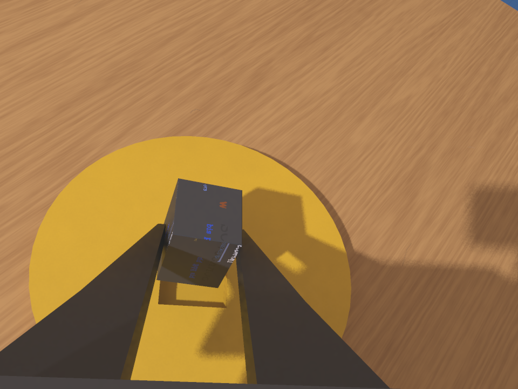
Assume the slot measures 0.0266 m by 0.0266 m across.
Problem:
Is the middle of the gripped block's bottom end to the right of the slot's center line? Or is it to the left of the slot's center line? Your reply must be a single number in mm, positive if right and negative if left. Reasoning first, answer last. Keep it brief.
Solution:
Lower end at (189, 257), slot at (194, 274)
Gap along the axis ≈ 15.5 mm
Pushed straight in, it lands at (185, 274)
Its miss has a component of 8.6 px left
Scale that way ≈ 2.51 px/mm
Offset = 8.6 / 2.51 = 3.4 mm
Answer: -3.4
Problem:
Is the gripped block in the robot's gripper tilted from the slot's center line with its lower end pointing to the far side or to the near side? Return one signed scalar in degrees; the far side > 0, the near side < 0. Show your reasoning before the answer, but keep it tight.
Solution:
Lower end at (189, 257)
30 mm back along its center line: (208, 212)
If it were straight, that would be at (199, 216)
The difference has a component of 6.5 px to the far side
At about 2.6 px/mm, that's 6.5 / 2.6 = 2.5 mm
Its back end leans asin(2.5 / 30) = 5° that way, so its lower end points to the near side
Answer: -5
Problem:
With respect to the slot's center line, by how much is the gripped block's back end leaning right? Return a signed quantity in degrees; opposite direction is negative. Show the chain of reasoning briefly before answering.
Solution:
Lower end at (189, 257)
30 mm back along its center line: (208, 212)
If it were straight, that would be at (199, 216)
The difference has a component of 8.2 px right
At about 3.06 px/mm, that's 8.2 / 3.06 = 2.7 mm
Its back end leans asin(2.7 / 30) = 5° that way, so its lower end points left
Answer: 5
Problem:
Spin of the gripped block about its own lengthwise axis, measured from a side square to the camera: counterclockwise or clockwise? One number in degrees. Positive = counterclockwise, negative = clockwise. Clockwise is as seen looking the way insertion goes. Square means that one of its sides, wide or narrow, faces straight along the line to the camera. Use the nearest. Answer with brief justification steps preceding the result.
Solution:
Across its lower end, its midline runs from (159, 253) to (218, 261)
Square to the camera, that would run from (161, 245) to (217, 268)
So it's rolled about 16° counterclockwise
Answer: 16
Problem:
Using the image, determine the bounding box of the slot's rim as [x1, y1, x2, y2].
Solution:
[157, 242, 227, 308]
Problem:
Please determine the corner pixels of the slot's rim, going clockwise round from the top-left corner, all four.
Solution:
(163, 242), (227, 247), (226, 308), (157, 304)
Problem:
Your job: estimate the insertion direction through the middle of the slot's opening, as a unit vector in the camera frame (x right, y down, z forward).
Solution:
[-0.22, 0.54, 0.81]
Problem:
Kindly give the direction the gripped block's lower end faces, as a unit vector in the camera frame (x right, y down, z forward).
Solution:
[-0.31, 0.59, 0.75]
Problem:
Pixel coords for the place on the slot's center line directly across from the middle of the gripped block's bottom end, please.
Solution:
(199, 257)
